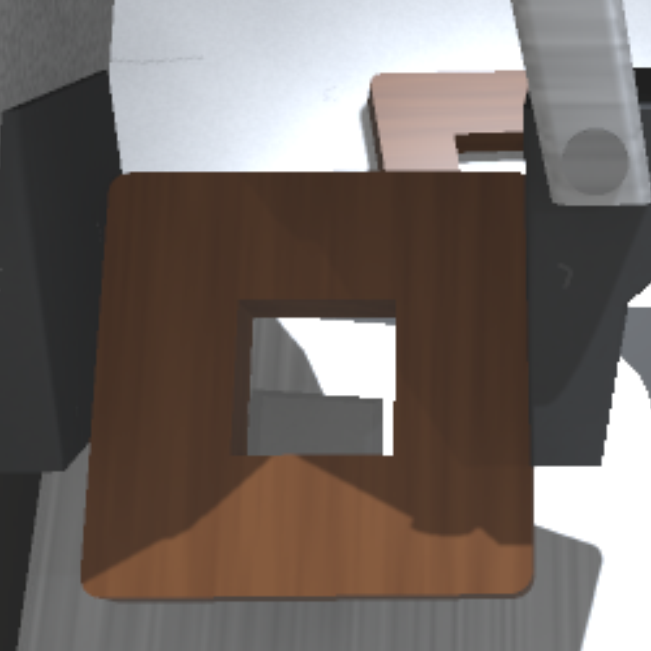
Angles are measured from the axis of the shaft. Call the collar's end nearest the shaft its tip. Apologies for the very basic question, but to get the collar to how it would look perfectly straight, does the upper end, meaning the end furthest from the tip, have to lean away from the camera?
Yes
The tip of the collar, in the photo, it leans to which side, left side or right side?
right
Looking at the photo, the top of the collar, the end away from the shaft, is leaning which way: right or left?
left
